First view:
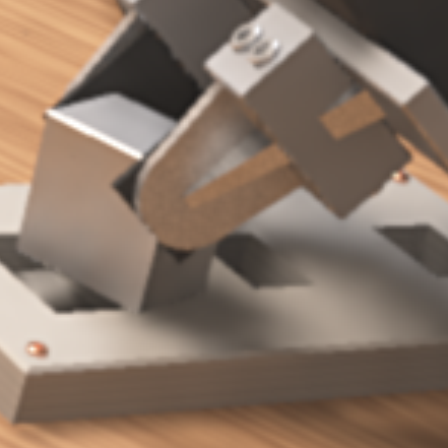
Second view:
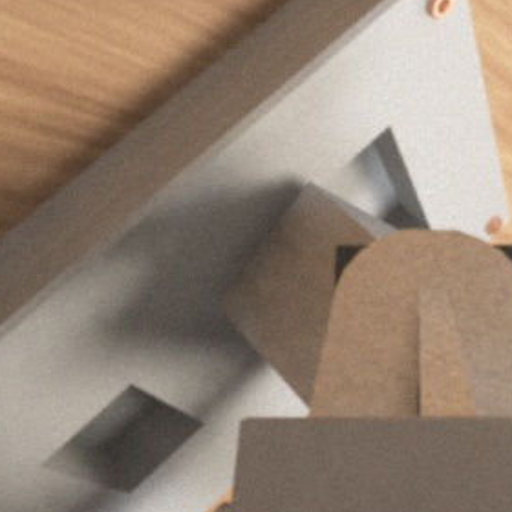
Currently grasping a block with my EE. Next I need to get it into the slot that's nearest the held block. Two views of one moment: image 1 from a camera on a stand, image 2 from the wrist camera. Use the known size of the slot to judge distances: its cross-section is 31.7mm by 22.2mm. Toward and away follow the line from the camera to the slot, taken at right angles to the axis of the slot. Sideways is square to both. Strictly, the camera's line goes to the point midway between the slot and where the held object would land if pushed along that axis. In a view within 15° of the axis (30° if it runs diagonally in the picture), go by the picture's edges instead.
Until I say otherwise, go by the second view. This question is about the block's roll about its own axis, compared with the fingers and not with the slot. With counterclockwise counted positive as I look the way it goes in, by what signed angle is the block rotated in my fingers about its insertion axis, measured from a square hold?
32°
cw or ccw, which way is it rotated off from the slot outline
ccw
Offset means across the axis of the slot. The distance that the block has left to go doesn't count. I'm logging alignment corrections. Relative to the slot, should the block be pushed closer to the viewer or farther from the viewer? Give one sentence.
It should be pushed farther from the viewer.
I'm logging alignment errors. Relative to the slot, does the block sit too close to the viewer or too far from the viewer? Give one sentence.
It sits too close to the viewer.
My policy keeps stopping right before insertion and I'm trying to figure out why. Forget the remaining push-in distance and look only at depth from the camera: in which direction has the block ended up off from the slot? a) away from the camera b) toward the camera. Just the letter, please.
b
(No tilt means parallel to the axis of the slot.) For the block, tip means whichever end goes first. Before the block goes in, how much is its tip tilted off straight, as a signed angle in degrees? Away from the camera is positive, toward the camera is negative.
-2°
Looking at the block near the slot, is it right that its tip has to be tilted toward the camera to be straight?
No
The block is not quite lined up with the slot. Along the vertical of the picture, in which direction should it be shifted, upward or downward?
Upward
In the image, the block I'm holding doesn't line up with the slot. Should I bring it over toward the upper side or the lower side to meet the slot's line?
upper
